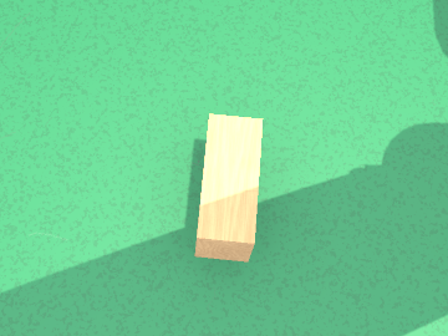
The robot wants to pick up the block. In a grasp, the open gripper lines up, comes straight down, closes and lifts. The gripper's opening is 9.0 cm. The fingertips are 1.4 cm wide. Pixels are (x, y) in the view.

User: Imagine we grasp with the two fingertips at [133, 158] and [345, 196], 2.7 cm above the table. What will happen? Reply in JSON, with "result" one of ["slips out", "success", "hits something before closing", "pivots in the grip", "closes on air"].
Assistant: {"result": "closes on air"}
